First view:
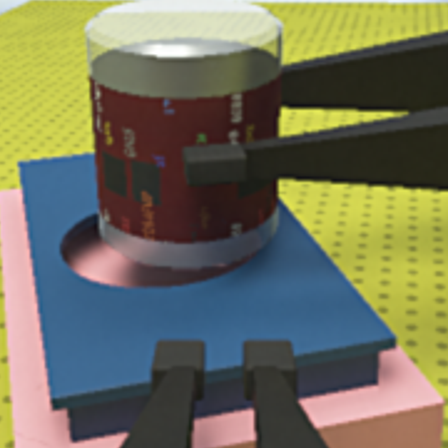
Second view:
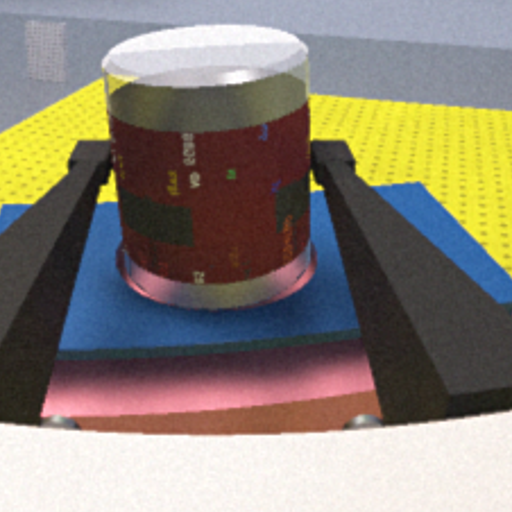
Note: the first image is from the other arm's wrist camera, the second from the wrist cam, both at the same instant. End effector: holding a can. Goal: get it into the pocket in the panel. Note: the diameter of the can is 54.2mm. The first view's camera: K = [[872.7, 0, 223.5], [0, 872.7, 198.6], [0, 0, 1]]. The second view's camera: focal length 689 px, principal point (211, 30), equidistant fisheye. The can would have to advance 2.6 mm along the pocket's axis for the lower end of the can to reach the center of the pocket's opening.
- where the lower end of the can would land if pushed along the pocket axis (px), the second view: (218, 267)

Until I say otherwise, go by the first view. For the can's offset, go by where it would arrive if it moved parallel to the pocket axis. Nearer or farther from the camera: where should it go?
nearer

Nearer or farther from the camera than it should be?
farther
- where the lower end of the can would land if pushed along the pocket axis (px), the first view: (189, 235)
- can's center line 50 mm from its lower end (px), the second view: (208, 101)

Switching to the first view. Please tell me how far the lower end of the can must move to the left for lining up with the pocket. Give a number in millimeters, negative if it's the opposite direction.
8.5
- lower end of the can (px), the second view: (218, 260)
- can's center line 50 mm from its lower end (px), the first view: (185, 71)
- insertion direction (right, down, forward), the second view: [0.00, 0.98, 0.21]
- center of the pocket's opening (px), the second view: (216, 253)
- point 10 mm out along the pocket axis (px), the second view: (216, 225)
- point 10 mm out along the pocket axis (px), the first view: (160, 208)

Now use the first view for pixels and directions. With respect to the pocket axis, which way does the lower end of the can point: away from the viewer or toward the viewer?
away

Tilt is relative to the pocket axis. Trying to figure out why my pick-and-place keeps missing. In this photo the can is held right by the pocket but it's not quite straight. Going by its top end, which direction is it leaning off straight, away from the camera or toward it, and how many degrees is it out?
Toward the camera, 3°
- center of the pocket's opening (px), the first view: (162, 238)
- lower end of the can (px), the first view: (188, 227)
